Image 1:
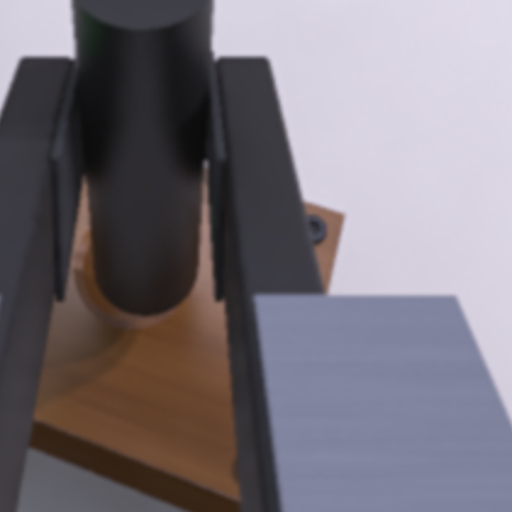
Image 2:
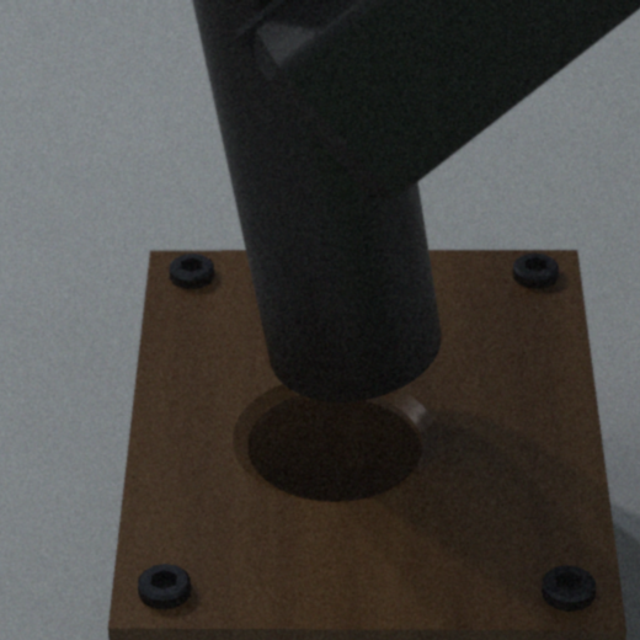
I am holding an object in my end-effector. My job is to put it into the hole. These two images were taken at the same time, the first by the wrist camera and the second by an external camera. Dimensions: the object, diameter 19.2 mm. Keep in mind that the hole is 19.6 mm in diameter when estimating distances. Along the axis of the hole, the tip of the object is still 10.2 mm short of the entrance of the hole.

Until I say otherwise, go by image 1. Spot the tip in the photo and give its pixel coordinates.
(146, 263)

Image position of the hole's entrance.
(133, 265)

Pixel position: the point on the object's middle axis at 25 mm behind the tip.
(145, 185)

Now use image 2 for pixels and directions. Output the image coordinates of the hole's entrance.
(334, 437)

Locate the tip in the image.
(355, 344)

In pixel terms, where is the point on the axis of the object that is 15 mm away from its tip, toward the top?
(335, 237)

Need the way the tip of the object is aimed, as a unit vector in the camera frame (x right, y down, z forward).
[0.17, 0.76, 0.63]

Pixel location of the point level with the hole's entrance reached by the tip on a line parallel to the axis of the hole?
(354, 416)

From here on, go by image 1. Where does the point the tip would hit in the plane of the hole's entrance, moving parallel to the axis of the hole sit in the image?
(147, 283)

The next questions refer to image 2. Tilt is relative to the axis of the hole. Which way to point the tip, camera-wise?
Toward the camera.

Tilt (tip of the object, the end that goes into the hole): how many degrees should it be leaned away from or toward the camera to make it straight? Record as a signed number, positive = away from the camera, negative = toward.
-2°

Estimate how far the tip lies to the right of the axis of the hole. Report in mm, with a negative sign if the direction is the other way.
2.3

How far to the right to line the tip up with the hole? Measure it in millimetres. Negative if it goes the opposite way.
-2.3

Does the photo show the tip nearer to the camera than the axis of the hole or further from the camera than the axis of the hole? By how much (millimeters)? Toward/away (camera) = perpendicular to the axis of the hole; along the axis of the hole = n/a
3.6 mm further
